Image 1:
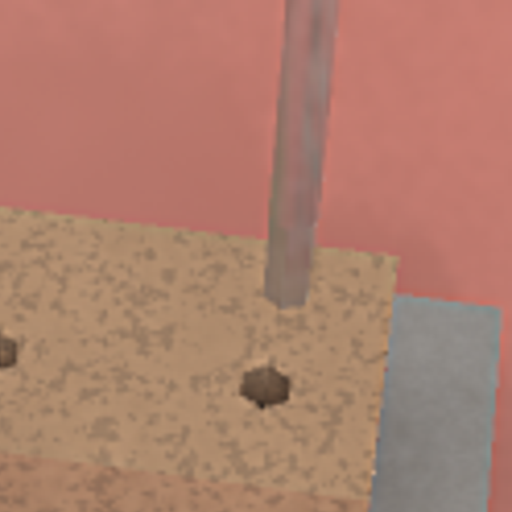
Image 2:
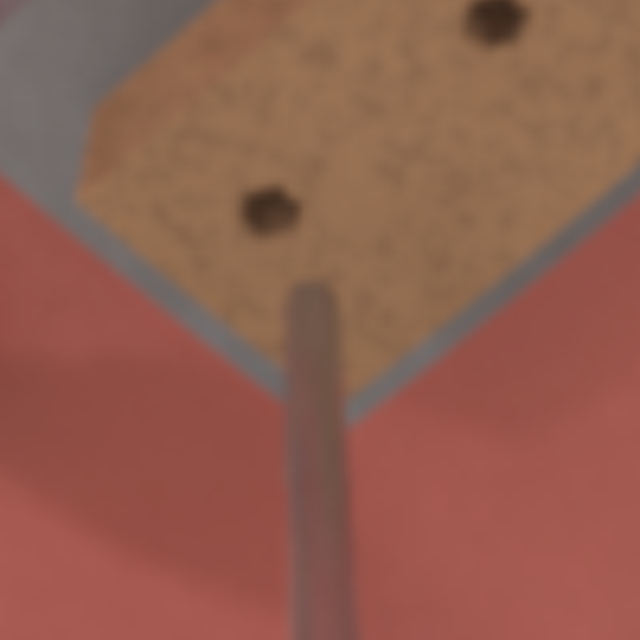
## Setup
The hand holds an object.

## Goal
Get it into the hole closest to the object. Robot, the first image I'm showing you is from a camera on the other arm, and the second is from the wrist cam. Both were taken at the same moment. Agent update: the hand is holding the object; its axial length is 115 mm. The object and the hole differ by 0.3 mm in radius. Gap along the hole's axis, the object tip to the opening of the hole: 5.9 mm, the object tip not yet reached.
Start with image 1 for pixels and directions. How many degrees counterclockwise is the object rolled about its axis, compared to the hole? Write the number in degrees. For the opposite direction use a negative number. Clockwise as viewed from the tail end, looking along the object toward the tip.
-7
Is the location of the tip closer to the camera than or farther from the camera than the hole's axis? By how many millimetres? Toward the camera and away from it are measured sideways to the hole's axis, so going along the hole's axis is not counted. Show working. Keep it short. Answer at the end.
Image 1: tip at (286, 294), hole at (265, 383)
Image 2: tip at (311, 298), hole at (271, 214)
Let g be the gap along the axis, d the offset away from image 1's camera, and s the offset to the right in image 1
s ≈ 1.3 mm
In image 1 it looks 7.9 mm out along the axis: 0.66 g + 0.75 d = 7.9
In image 2 it looks 3.3 mm across the axis (right is positive): 0.77 d - 0.64 s = 3.3
Solving: g = 5.9 mm, d = 5.4 mm
Final answer: 5.4 mm farther
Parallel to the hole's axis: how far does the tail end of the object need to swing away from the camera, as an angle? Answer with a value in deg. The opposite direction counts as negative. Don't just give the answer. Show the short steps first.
Tip at (286, 294)
20 mm back along its center line: (301, 125)
If it were straight, that would be at (299, 130)
The difference has a component of 5.6 px farther from the camera
At about 8.19 px/mm, that's 5.6 / 8.19 = 0.7 mm
Its tail end leans asin(0.7 / 20) = 2° that way, so its tip points closer to the camera
Final answer: -2
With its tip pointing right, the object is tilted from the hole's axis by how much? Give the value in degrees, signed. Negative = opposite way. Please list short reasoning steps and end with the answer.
Tip at (286, 294)
20 mm back along its center line: (301, 125)
If it were straight, that would be at (299, 130)
The difference has a component of 2.5 px right
At about 12.0 px/mm, that's 2.5 / 12.0 = 0.2 mm
Its tail end leans asin(0.2 / 20) = 1° that way, so its tip points left
Final answer: -1
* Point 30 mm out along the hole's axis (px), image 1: (282, 136)
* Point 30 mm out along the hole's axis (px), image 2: (265, 426)
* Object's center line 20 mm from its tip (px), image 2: (317, 450)
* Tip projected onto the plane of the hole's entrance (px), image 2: (311, 261)
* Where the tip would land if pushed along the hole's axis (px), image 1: (283, 339)
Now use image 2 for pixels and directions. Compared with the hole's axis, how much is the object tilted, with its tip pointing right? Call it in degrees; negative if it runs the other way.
-1
